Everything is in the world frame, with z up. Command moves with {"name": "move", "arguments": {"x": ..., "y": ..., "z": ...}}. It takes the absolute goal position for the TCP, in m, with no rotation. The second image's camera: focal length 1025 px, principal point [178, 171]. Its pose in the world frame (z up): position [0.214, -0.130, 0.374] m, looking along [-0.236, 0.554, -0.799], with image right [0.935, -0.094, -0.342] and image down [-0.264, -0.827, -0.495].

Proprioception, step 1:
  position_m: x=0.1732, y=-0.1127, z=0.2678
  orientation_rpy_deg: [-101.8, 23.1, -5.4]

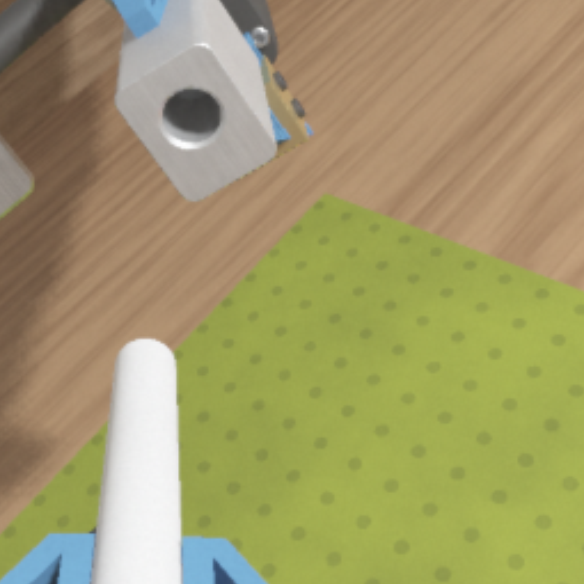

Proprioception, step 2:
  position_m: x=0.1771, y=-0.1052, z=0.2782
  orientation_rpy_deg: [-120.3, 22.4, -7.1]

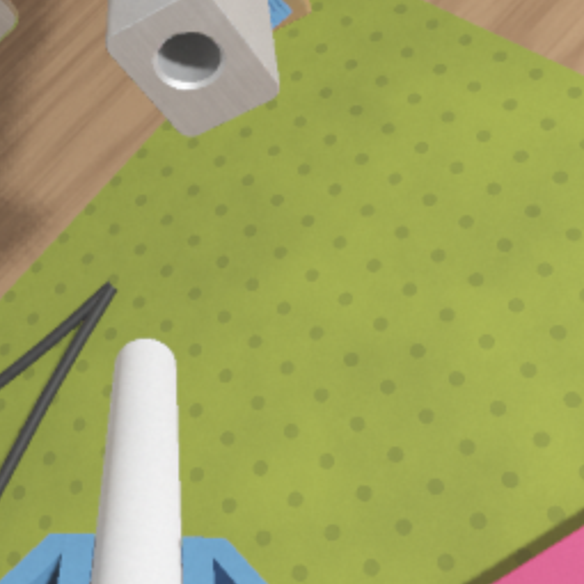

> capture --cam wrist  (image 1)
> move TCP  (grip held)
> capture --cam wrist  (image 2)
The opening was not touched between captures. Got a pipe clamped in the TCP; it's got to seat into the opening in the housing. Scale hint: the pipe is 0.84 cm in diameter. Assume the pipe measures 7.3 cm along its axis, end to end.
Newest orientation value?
[-120.3, 22.4, -7.1]
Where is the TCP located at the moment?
x=0.1771, y=-0.1052, z=0.2782
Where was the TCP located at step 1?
x=0.1732, y=-0.1127, z=0.2678
